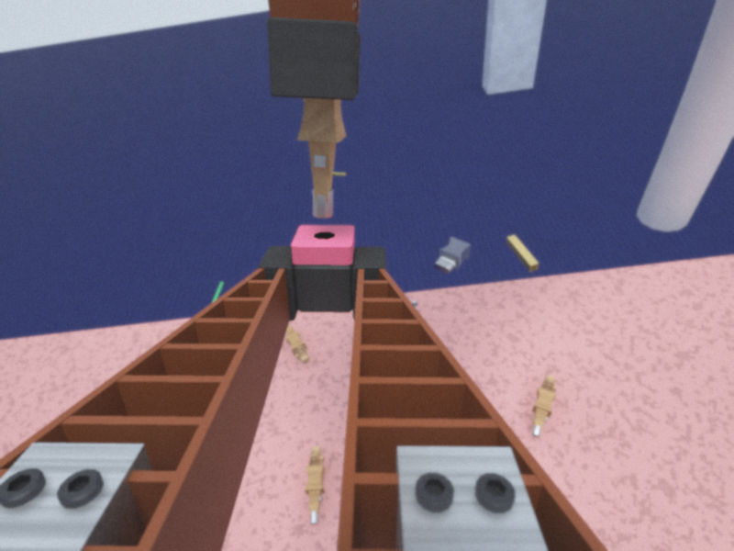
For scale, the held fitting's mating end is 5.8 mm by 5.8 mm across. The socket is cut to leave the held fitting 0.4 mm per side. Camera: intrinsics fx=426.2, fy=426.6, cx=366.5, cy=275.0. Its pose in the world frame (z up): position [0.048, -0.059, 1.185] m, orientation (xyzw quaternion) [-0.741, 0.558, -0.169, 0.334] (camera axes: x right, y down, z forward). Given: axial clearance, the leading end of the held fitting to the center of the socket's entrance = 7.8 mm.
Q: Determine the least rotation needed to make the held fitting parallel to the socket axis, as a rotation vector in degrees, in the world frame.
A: [-2, -2, 1]

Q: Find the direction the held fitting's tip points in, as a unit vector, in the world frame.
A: [-0.39, 0.03, -0.92]

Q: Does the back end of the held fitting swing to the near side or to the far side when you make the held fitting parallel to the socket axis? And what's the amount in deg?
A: Near side, 1°

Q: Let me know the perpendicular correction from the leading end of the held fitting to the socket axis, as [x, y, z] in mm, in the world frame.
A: [2.6, 1.3, -1.0]

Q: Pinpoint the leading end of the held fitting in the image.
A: (323, 215)

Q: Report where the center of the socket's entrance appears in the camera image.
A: (324, 235)

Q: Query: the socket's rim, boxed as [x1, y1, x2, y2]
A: [313, 231, 334, 239]

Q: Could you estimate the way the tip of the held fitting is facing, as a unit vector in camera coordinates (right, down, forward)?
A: [-0.04, 0.90, 0.43]

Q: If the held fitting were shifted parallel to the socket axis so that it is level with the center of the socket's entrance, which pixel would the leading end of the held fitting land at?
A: (324, 239)

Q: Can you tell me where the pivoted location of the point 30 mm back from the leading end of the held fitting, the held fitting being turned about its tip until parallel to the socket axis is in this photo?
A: (317, 110)

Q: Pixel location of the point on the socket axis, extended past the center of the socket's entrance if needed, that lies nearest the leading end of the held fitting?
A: (323, 212)
